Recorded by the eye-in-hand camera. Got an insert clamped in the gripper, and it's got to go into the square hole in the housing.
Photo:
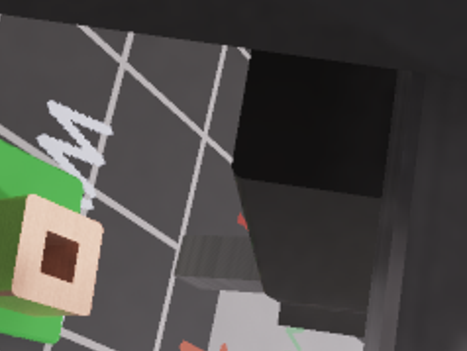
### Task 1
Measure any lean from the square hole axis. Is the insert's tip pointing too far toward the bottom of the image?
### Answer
No
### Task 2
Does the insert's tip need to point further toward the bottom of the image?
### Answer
Yes
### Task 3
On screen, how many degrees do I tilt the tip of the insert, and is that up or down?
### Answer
4°, down
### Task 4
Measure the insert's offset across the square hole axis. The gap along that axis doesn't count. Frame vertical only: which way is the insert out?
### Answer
Toward the bottom
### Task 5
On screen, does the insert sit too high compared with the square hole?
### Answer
No
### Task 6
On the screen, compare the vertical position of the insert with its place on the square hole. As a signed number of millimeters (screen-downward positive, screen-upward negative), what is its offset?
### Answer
+3 mm
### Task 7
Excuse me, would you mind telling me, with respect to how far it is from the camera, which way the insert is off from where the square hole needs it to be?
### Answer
Too far from the camera
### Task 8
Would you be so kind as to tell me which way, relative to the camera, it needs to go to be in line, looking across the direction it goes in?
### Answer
Toward the camera
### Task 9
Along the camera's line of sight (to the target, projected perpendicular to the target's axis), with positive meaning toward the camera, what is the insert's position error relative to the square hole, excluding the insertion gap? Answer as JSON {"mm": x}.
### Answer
{"mm": -9}
